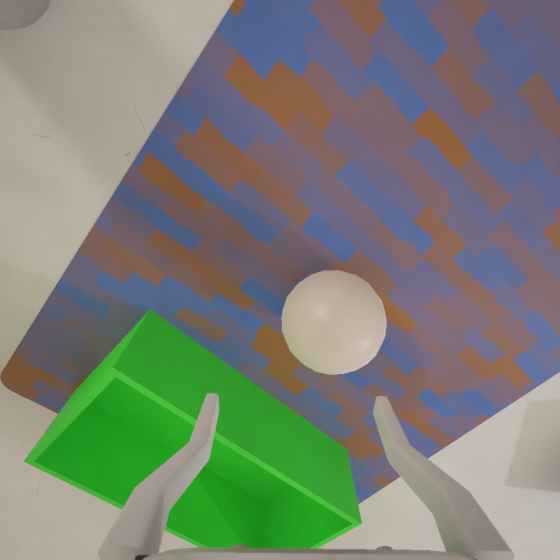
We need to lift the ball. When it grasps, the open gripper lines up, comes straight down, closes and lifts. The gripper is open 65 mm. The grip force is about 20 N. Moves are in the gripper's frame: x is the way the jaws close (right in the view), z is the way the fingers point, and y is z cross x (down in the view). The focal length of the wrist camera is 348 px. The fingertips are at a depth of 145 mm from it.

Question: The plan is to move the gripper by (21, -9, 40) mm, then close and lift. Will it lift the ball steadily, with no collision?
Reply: Yes
